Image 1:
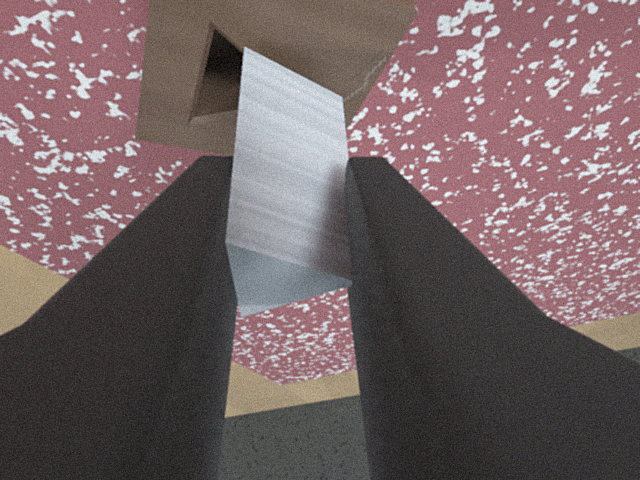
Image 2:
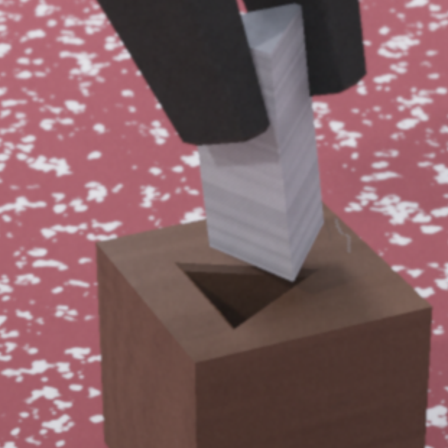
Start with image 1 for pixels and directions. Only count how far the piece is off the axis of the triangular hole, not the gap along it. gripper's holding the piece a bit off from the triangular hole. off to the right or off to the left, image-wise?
to the right
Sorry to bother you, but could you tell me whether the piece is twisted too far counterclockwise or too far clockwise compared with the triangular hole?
Counterclockwise
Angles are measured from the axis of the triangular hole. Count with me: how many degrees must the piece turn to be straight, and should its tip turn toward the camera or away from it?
4 degrees, toward the camera.
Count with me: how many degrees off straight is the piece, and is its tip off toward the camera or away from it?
4 degrees, away from the camera.
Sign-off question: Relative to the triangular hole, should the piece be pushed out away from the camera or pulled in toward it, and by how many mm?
Out away from the camera, 0.7 mm
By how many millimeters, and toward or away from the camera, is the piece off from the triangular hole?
0.7 mm toward the camera.
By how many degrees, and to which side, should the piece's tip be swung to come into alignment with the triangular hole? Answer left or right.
4 degrees, left
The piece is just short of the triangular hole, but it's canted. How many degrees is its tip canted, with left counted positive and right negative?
-4°
